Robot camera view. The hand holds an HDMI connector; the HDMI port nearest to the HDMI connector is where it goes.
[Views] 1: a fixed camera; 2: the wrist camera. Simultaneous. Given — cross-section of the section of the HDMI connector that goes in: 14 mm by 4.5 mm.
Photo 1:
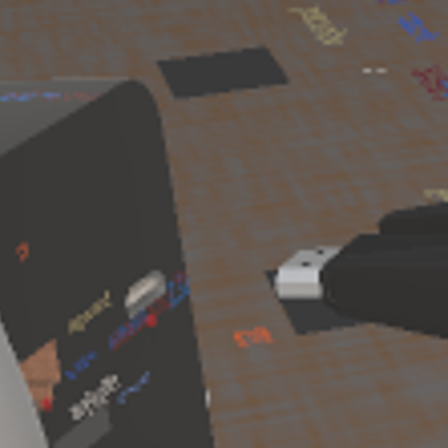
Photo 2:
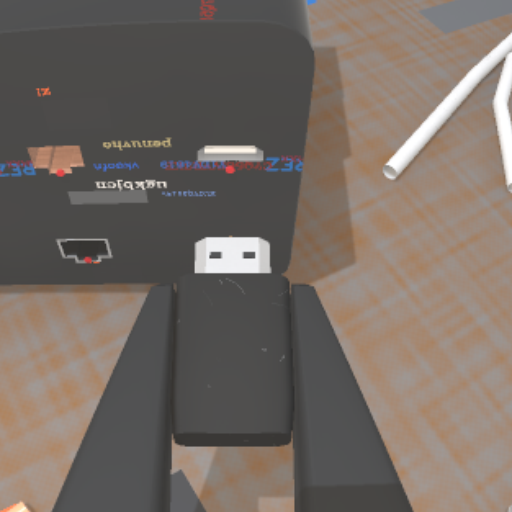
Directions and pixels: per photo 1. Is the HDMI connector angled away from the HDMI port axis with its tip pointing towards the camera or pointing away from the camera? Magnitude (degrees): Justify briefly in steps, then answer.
If it were straight, the HDMI connector would be seen about 67° from end-on
It's seen about 67° from end-on
Its rear end leans 67 - 67 = 0°
=> 0 degrees

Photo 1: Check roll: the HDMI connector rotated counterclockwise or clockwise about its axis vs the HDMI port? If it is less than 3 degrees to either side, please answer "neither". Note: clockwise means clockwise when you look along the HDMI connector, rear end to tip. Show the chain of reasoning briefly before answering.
Across its tip, its midline runs from (289, 258) to (293, 283)
Matched to the HDMI port, that would run from (289, 258) to (293, 283)
So it's rolled about 0°
=> neither

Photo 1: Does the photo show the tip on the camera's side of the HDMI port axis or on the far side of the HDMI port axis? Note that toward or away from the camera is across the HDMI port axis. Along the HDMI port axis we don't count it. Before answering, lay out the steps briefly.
Photo 1: tip at (291, 271), HDMI port at (145, 292)
Photo 2: tip at (232, 243), HDMI port at (230, 153)
Let g be the gap along the axis, d the offset away from photo 1's camera, and s the offset downward in photo 1
s ≈ -3.5 mm
In photo 1 it looks 23.6 mm out along the axis: 0.9 g + 0.44 d = 23.6
In photo 2 it looks 0.5 mm across the axis (right is positive): 0.95 d - 0.32 s = 0.5
Solving: g = 26.5 mm, d = -0.7 mm
=> camera's side

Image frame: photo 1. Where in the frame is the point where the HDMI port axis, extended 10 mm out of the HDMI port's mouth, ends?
(200, 292)

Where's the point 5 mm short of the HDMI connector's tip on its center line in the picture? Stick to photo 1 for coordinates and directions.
(319, 270)

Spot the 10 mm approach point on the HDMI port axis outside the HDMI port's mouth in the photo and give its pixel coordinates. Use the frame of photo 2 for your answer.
(230, 188)

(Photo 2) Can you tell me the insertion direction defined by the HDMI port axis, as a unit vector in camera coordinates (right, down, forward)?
[0.00, -0.88, 0.48]

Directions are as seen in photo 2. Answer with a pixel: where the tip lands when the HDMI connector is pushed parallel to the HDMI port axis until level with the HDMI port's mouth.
(232, 142)

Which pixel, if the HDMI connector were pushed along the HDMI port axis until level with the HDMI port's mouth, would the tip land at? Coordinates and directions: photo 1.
(143, 271)

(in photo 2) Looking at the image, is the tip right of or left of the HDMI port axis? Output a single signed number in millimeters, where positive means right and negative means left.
0.5
